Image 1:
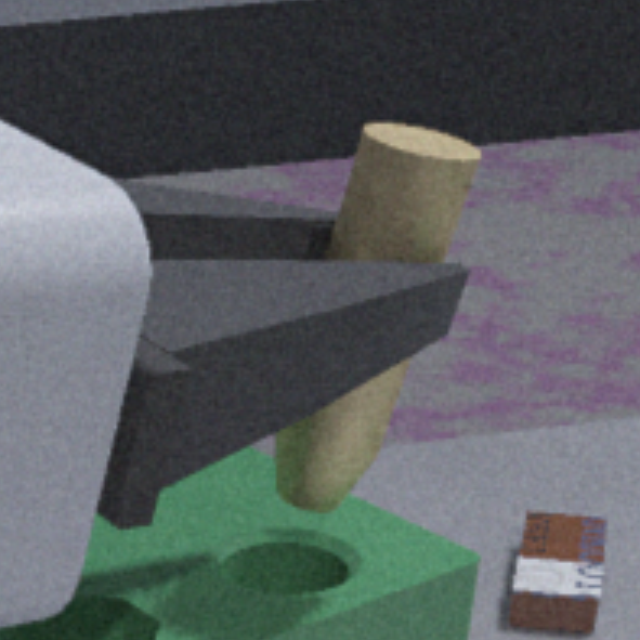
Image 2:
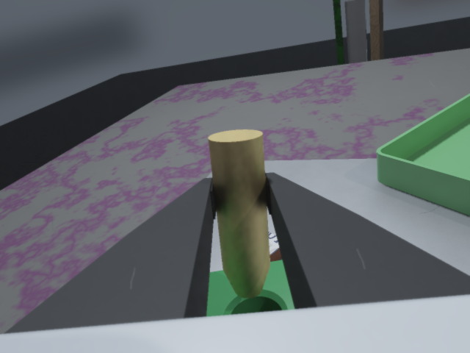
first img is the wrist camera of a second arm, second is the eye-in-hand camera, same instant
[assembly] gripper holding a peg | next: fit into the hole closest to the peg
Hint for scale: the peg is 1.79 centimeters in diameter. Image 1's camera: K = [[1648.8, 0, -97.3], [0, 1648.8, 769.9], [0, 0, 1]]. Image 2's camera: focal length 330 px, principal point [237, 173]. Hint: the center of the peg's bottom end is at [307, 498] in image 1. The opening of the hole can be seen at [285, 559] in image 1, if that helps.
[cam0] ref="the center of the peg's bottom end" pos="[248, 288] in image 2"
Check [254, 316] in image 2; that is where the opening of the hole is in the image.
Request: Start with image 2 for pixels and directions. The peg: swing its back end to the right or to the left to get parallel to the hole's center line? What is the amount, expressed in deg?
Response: 10 deg left
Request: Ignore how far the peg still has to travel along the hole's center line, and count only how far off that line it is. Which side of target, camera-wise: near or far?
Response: Far.
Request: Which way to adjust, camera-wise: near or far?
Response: Near.
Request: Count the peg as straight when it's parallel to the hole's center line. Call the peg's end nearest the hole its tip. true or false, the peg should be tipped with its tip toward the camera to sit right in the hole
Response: false
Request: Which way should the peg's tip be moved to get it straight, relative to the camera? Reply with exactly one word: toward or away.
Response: away
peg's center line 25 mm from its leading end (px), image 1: [351, 361]
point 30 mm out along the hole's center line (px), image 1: [295, 395]
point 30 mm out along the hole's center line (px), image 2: [237, 259]
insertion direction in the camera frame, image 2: [0.22, 0.86, 0.47]
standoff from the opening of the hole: 10 mm
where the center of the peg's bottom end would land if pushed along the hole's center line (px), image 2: [253, 306]
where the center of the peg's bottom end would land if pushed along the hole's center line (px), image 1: [303, 552]
